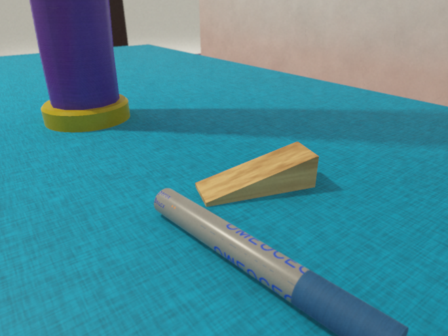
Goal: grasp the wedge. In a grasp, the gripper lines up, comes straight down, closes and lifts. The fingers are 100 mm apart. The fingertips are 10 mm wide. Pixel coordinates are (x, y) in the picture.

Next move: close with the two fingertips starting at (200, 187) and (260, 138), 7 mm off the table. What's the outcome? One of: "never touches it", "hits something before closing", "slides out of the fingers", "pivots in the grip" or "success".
slides out of the fingers
